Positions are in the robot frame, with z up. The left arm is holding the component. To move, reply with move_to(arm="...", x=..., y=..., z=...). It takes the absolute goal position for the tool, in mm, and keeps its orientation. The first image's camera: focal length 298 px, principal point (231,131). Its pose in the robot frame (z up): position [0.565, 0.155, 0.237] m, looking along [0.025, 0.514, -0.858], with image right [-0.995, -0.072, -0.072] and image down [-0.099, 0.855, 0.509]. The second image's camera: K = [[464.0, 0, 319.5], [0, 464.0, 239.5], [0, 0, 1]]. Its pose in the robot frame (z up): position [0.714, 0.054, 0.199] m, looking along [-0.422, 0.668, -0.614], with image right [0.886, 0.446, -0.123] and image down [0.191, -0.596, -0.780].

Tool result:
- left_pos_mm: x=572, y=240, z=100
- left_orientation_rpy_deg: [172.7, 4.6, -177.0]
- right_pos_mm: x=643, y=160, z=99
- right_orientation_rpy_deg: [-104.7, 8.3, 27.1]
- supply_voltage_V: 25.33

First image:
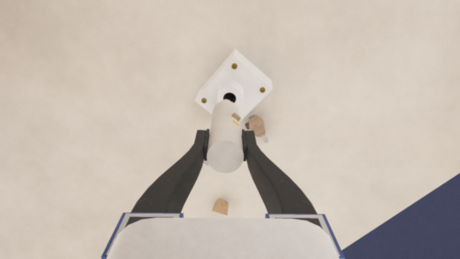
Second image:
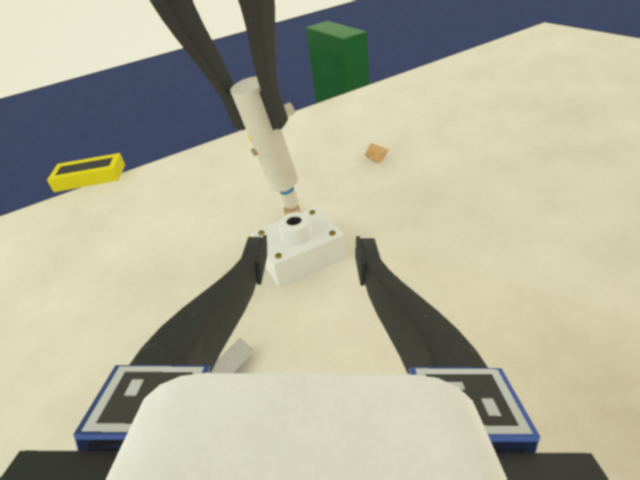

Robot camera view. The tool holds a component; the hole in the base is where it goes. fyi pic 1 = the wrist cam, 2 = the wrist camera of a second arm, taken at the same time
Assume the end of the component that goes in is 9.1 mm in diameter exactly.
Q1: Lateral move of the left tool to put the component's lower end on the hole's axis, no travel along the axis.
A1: move_to(arm="left", x=570, y=241, z=100)
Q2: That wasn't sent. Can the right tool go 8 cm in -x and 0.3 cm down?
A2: move_to(arm="right", x=563, y=160, z=96)
